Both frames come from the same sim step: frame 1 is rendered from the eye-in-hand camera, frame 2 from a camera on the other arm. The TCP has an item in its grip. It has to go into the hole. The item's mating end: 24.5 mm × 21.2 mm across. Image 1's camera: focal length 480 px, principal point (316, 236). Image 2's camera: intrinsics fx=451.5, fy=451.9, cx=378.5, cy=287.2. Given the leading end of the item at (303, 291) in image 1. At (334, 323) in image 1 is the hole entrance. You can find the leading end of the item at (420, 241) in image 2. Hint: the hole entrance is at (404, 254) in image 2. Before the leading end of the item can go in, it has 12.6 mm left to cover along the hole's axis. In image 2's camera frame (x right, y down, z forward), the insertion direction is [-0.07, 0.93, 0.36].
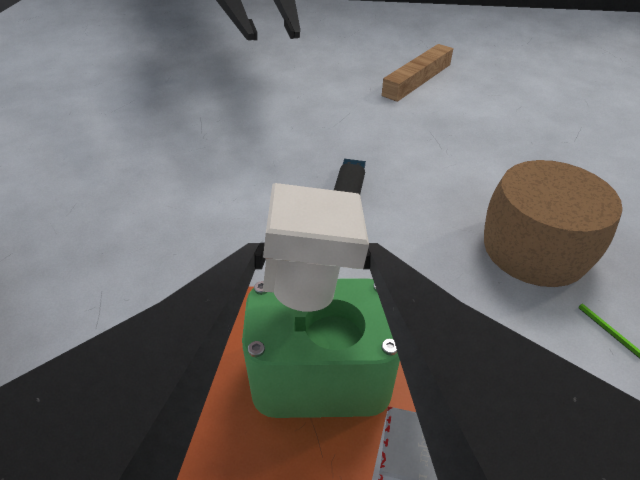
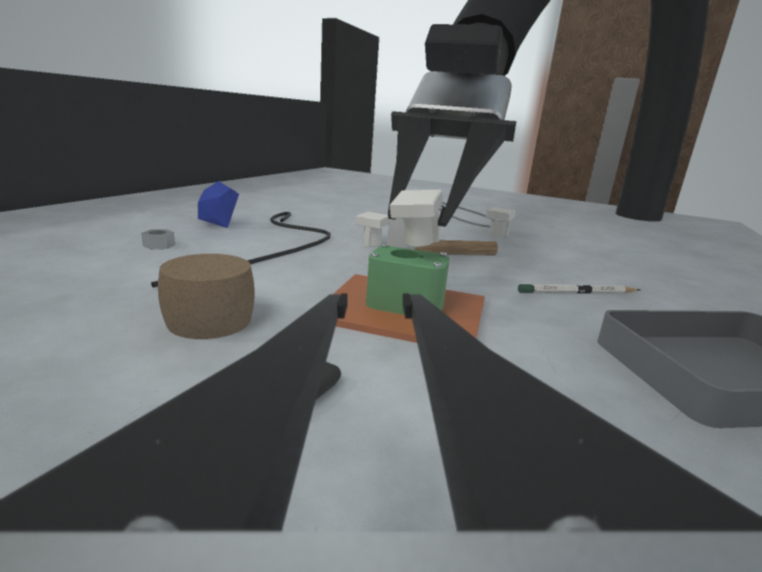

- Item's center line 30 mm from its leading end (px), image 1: (316, 218)
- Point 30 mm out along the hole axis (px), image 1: (337, 266)
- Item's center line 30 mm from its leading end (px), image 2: (416, 200)
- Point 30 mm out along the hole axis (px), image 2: (408, 213)
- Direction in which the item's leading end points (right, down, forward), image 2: [0.12, 0.87, 0.47]
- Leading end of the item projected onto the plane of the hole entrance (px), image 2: (418, 257)
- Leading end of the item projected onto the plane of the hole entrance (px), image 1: (304, 313)
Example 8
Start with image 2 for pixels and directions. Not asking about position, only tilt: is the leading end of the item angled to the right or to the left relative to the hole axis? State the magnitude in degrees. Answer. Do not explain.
Right, 10°
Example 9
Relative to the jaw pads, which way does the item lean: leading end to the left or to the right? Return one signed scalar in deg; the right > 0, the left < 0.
9
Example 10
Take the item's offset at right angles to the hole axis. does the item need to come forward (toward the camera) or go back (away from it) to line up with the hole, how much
back, 6.4 mm
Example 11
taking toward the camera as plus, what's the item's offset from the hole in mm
+6.4 mm
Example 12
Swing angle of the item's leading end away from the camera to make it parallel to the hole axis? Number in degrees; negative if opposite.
-8
